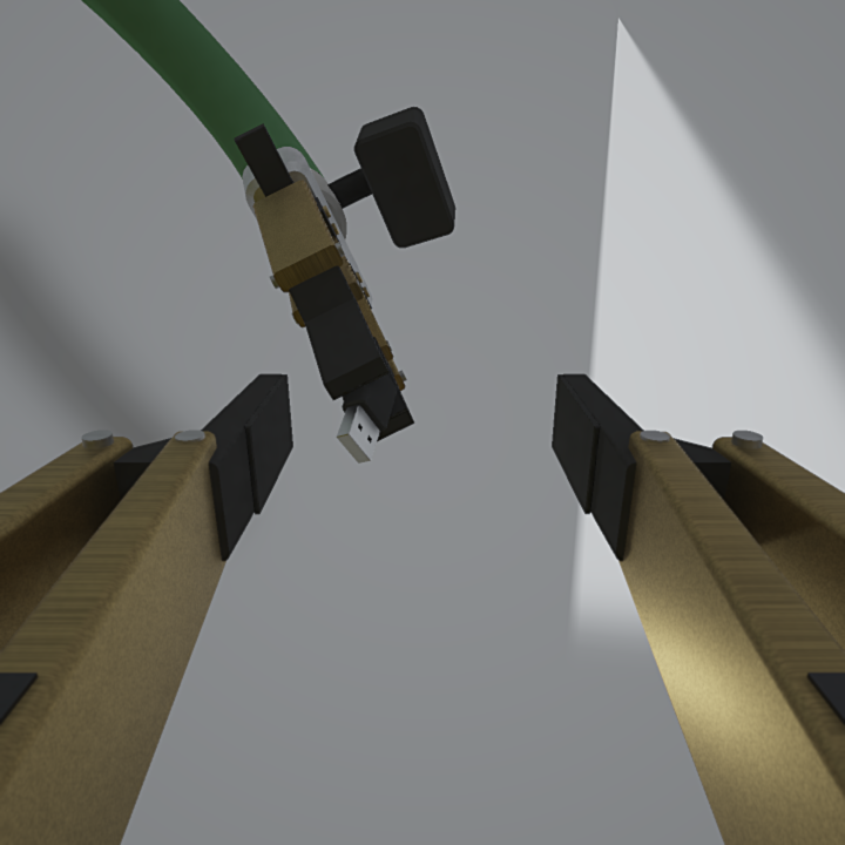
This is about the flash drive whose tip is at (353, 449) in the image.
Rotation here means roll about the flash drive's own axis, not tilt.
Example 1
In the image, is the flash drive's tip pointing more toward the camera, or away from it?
toward
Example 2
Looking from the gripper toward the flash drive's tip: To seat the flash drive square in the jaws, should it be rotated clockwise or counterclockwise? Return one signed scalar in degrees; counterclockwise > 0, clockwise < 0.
8
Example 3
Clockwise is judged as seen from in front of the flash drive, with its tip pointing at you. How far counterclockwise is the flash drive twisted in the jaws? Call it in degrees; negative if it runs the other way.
8
